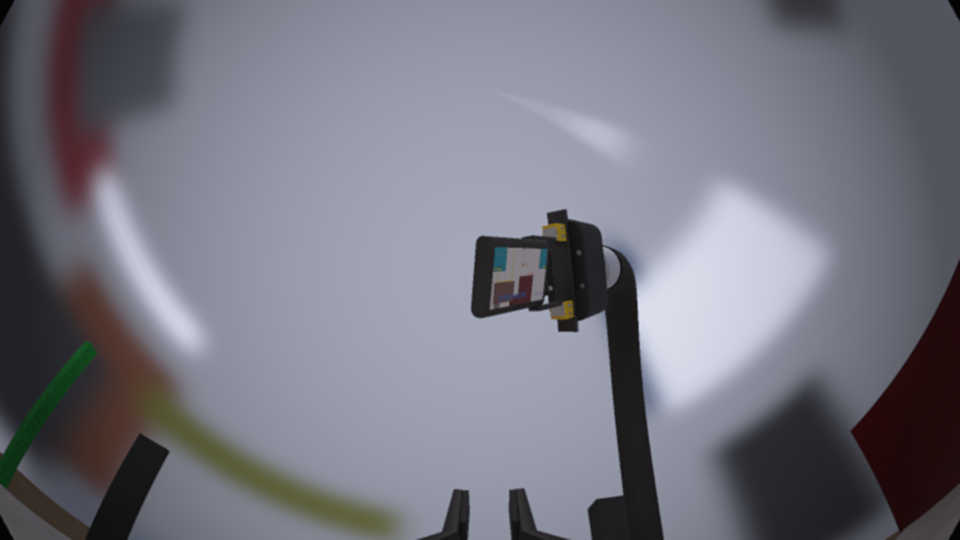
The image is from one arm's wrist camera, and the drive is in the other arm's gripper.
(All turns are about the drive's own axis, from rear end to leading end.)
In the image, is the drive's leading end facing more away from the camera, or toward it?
toward
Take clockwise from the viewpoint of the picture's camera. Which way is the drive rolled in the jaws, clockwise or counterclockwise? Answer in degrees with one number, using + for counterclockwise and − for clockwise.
-13
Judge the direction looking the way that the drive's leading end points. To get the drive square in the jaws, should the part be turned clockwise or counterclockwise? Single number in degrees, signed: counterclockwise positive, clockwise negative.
-13
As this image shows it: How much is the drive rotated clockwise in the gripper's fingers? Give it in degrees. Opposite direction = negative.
13
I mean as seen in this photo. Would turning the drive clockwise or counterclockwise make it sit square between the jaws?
counterclockwise
